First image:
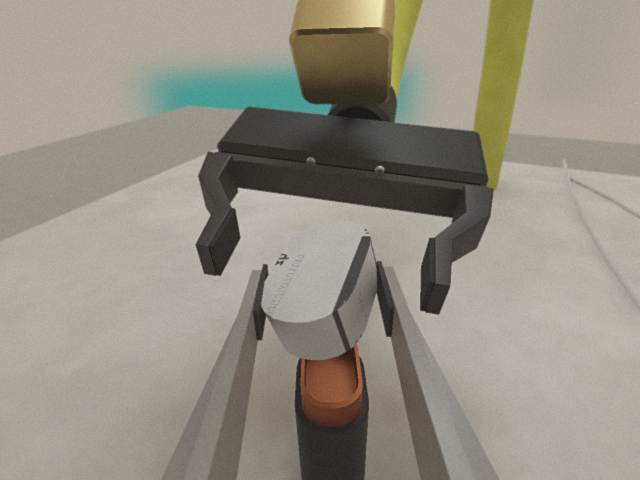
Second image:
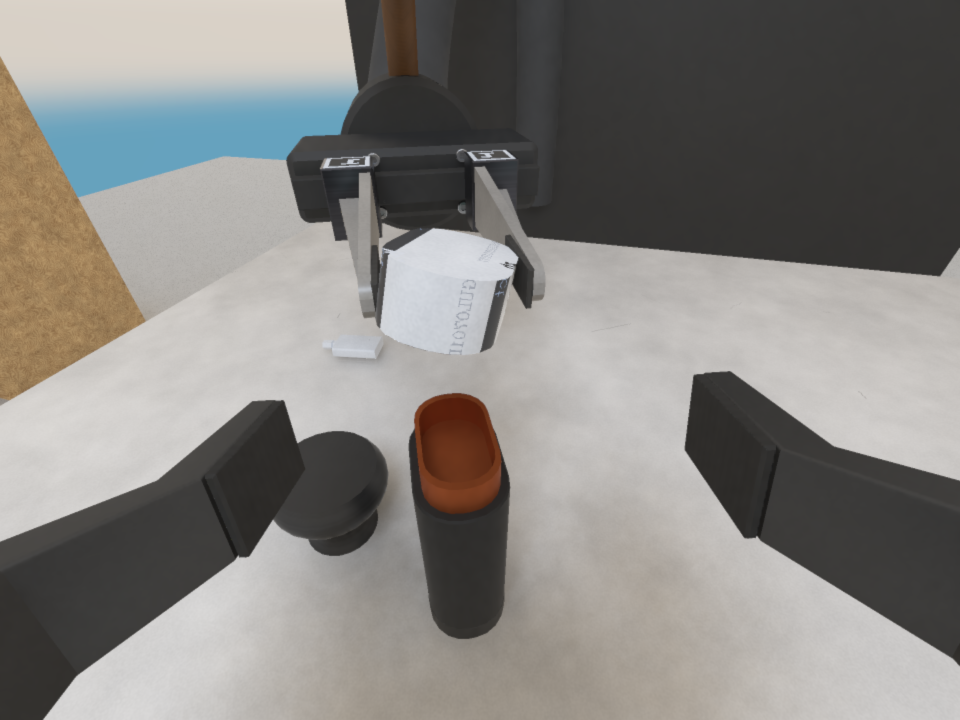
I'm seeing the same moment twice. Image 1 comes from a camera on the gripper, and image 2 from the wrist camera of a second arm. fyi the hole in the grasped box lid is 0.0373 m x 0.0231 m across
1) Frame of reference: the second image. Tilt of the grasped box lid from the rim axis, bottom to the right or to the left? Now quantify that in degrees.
Left, 13°
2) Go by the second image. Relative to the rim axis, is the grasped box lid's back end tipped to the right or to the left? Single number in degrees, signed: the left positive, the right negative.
-13
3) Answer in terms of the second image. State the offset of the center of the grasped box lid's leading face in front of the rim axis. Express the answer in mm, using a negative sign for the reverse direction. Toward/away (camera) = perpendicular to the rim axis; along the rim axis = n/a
-6.2
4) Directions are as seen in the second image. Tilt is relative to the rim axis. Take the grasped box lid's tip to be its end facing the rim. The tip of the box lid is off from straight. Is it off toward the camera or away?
toward
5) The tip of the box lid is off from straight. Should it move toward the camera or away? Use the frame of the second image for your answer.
away
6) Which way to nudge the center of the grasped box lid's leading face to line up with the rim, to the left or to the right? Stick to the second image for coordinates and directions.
Right
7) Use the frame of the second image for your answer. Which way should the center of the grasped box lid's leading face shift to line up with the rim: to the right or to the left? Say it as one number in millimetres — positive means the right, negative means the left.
0.8
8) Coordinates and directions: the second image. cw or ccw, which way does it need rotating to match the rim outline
ccw
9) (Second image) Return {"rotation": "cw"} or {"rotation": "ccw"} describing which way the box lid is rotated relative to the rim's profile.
{"rotation": "cw"}
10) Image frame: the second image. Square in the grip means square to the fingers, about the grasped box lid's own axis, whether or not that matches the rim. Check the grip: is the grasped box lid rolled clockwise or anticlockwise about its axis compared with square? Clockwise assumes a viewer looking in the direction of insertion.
Clockwise
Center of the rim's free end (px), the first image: (330, 365)
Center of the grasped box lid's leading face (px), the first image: (330, 302)
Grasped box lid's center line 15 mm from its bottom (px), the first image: (317, 266)
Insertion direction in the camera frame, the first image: [0.02, 0.86, 0.50]
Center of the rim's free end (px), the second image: (455, 435)
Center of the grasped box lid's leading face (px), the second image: (445, 315)
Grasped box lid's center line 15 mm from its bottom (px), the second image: (456, 254)
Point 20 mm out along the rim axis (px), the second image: (452, 379)
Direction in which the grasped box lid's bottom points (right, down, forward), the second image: [-0.20, 0.87, 0.45]
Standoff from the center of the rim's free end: 34.8 mm
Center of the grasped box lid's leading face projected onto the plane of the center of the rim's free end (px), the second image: (451, 419)
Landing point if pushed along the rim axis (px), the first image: (331, 379)
